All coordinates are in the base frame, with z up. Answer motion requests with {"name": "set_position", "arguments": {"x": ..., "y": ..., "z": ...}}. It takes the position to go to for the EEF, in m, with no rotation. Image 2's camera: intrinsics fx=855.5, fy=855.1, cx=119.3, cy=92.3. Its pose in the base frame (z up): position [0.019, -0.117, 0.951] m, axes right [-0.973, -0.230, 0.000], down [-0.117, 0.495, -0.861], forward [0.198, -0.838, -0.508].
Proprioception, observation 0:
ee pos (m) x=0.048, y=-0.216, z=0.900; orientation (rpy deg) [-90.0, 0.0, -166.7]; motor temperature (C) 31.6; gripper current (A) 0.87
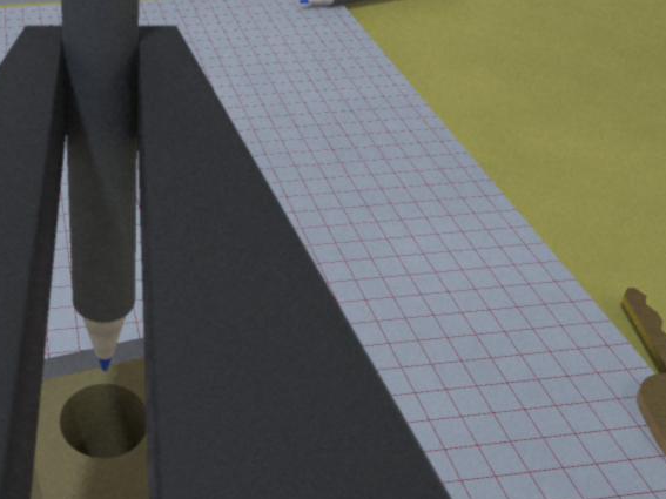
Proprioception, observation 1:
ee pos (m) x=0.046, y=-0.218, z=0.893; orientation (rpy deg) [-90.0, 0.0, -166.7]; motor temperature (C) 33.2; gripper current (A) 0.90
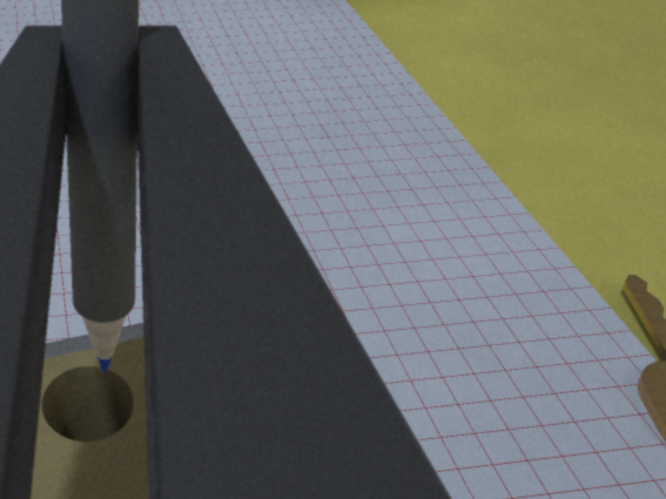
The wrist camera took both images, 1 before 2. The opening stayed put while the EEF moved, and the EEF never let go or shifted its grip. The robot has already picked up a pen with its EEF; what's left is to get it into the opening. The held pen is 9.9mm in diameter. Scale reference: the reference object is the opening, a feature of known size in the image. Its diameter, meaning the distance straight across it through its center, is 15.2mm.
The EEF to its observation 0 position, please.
{"name": "set_position", "arguments": {"x": 0.048, "y": -0.216, "z": 0.900}}

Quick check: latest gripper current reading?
0.90 A
